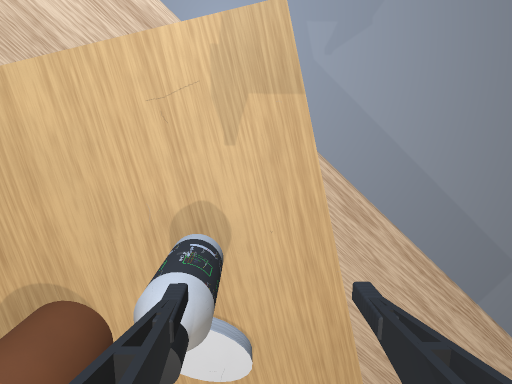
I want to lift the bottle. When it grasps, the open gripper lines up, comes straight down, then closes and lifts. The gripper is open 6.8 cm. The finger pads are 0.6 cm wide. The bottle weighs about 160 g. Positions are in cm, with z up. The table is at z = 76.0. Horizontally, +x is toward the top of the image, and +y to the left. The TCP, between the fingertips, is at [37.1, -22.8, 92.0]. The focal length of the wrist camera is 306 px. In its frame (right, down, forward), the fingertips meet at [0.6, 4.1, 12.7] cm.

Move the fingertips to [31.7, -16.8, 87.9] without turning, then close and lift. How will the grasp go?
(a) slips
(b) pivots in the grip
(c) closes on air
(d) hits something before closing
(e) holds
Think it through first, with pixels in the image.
Open fingertips: [99, 345] and [219, 344]
Their height above the table: 11.9 cm
Way in: clear.
The fingers overlap it by 2.1 cm from their tips.
Width at the pads: 2.7 cm
Once gripped, the pads press on it head-on.
Weight: about 160 g
Center of mass: [184, 289], 0.3 cm horizontally from the middle of where it's gripped
The pads can hold that.
Answer: e

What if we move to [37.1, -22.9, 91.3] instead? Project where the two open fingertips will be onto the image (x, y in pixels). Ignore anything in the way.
[194, 285] and [350, 283]

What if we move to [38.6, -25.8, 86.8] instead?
[257, 222] and [375, 222]

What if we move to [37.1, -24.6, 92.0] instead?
[232, 291] and [394, 290]

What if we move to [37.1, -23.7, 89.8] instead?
[216, 270] and [355, 268]

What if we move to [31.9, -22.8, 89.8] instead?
[200, 365] and [332, 363]

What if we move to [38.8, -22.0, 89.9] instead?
[178, 235] and [323, 234]

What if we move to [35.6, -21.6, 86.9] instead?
[185, 271] and [301, 271]

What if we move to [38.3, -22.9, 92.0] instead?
[190, 264] and [356, 262]
